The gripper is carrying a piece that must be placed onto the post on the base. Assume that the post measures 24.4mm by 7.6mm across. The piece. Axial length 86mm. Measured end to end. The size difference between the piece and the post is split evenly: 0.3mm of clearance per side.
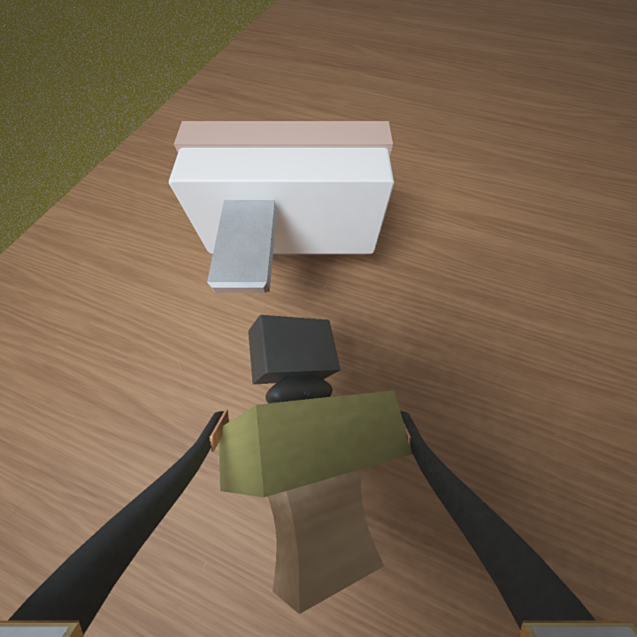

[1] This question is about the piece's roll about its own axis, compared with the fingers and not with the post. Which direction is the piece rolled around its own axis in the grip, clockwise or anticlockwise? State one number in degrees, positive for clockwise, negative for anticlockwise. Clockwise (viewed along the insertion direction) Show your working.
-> Across its leading end, its midline runs from (253, 323) to (321, 327)
Square in the fingers, that would run from (252, 331) to (326, 318)
So it's rolled about 30° clockwise
Answer: +30

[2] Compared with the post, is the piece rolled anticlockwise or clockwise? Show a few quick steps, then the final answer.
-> Across its leading end, its midline runs from (253, 323) to (321, 327)
Matched to the post, that would run from (252, 331) to (326, 318)
So it's rolled about 30° clockwise
Answer: clockwise

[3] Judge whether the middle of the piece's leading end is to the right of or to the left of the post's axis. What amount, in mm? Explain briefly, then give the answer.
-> Leading end at (289, 325), post at (238, 290)
Gap along the axis ≈ 11.4 mm
Pushed straight on, it lands at (290, 302)
Its miss has a component of 52.8 px to the right
Scale that way ≈ 2.33 px/mm
Offset = 52.8 / 2.33 = 22.7 mm
Answer: right, 22.7 mm

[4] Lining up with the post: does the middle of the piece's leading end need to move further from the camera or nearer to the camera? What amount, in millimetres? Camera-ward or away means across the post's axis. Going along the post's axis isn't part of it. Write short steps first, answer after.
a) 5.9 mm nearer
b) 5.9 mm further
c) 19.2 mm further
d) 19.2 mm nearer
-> Leading end at (289, 325), post at (238, 290)
Gap along the axis ≈ 11.4 mm
Pushed straight on, it lands at (290, 302)
Its miss has a component of 6.5 px further from the camera
Scale that way ≈ 1.11 px/mm
Offset = 6.5 / 1.11 = 5.9 mm
Answer: a

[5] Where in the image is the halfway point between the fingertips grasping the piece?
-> (311, 415)

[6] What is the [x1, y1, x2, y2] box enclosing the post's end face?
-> [211, 287, 264, 292]

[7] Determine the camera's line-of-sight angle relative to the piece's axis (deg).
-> 66 degrees

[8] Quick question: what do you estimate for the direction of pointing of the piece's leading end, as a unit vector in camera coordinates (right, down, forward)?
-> [-0.18, -0.89, 0.41]
